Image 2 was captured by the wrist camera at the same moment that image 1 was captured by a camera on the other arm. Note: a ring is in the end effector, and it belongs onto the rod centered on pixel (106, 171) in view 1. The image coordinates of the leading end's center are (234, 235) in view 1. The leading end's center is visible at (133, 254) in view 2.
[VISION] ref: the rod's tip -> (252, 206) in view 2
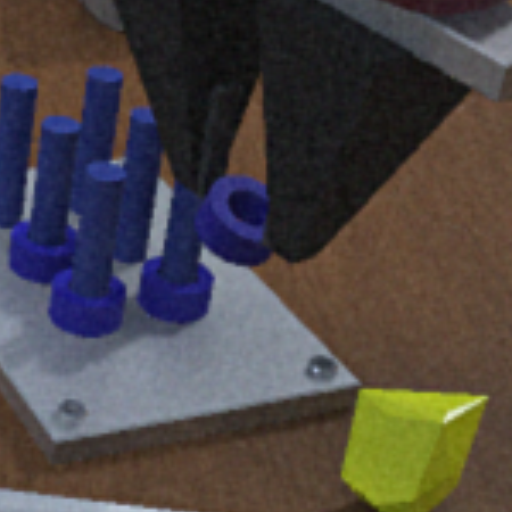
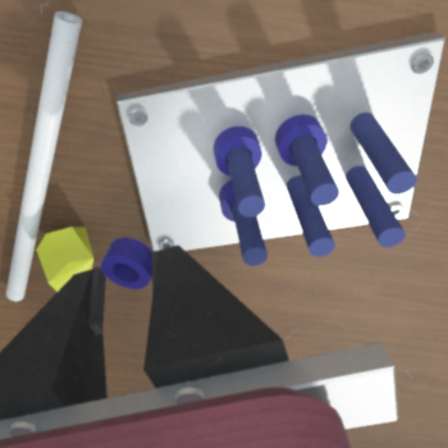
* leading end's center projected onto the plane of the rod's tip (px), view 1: (228, 262)
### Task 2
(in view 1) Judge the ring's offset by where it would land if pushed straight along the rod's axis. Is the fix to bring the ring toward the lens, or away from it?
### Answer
Away from the lens, 25 mm.
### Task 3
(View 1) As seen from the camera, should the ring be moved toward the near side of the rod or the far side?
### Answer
far
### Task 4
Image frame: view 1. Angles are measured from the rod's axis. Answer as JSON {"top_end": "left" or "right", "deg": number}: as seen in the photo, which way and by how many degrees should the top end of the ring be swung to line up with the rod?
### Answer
{"top_end": "left", "deg": 14}
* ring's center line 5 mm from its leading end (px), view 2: (127, 267)
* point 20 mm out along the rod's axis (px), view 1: (120, 70)
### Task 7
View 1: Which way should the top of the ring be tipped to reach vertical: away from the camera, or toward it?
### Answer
away
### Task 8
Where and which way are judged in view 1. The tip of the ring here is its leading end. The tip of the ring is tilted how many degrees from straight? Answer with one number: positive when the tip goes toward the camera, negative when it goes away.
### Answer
-15°
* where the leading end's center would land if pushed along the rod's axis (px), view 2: (133, 241)
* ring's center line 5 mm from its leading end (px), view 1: (245, 215)
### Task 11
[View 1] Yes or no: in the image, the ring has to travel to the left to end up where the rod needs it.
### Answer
Yes
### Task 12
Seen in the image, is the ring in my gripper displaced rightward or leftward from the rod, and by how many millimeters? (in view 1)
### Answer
Rightward, 23 mm
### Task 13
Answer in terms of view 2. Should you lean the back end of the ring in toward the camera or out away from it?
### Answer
toward
